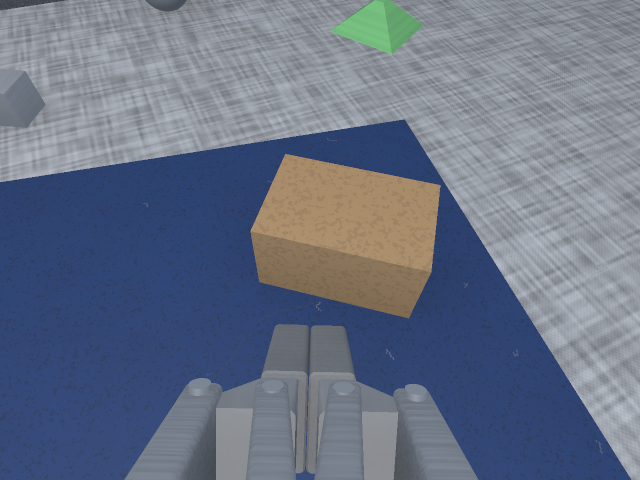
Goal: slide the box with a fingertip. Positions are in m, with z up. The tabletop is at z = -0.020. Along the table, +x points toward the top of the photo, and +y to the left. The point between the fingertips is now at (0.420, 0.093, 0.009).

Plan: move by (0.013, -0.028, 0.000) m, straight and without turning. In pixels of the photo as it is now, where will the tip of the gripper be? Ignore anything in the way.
(393, 326)

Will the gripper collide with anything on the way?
No.
